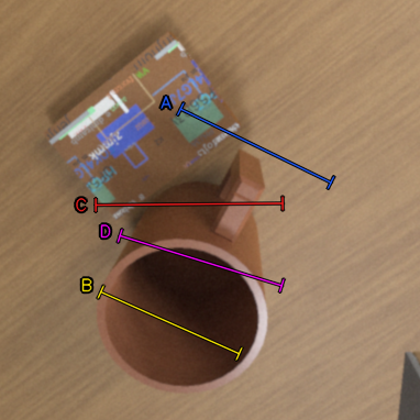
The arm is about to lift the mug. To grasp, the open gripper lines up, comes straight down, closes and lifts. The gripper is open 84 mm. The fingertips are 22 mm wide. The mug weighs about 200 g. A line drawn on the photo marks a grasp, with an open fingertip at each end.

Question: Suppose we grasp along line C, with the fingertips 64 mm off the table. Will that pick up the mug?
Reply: Yes.
